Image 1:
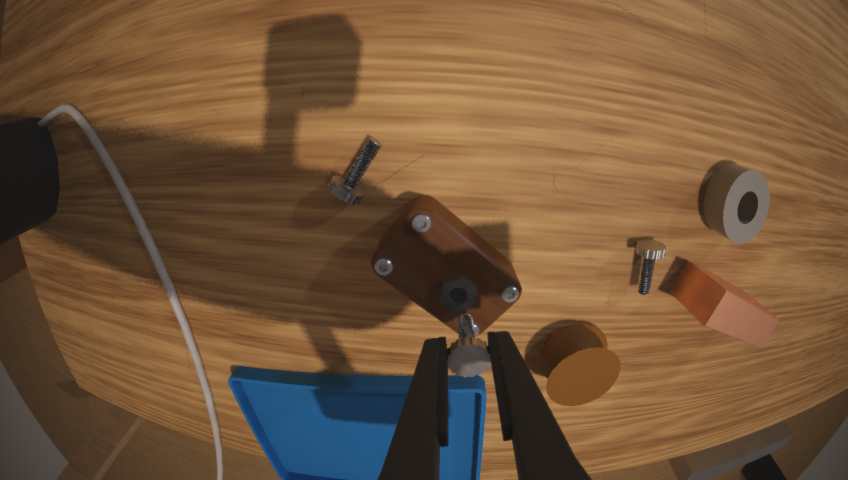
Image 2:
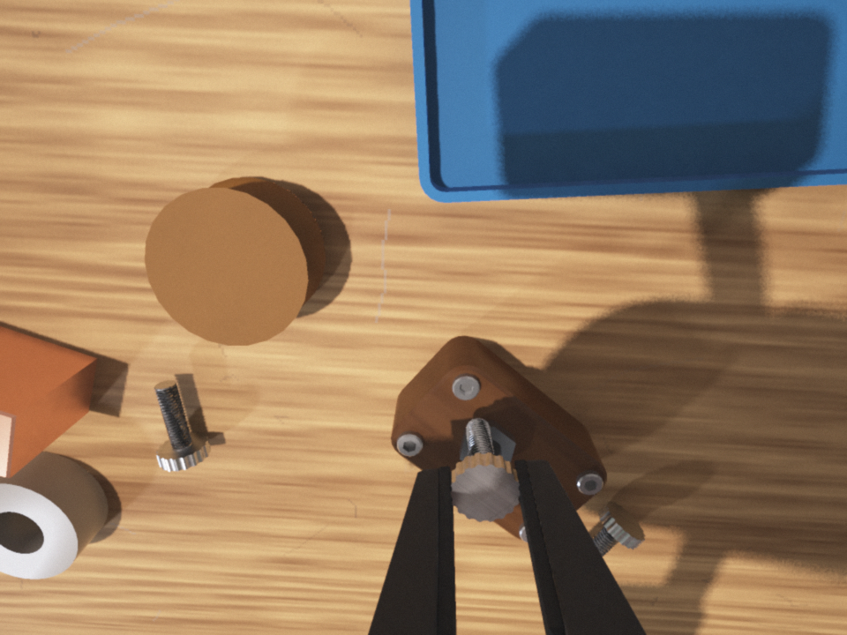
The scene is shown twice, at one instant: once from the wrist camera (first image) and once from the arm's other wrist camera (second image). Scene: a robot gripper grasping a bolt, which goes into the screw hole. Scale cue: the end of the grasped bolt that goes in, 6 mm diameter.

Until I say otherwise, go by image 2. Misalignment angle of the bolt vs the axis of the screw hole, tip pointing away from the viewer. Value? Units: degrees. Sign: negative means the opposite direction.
0.0

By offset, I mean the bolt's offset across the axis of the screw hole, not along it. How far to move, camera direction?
9 mm away from the camera.

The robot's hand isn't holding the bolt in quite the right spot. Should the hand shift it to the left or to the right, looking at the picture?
It should shift it to the right.

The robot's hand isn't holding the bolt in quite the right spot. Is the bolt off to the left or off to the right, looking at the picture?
It's off to the left.
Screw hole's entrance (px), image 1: [458, 296]
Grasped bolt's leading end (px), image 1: [465, 319]
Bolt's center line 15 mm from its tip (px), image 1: [467, 343]
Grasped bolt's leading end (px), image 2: [478, 427]
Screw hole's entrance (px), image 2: [487, 451]
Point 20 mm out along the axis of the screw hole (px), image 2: [494, 504]
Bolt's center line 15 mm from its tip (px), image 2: [482, 465]
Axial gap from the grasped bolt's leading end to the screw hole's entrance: 3 mm
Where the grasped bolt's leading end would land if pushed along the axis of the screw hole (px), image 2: [477, 421]
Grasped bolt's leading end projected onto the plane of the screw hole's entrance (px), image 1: [464, 315]
